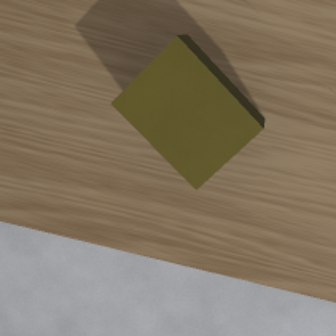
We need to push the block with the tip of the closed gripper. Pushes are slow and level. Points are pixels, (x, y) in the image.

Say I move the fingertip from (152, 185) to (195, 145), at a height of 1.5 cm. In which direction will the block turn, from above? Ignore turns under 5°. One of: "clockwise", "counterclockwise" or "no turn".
counterclockwise
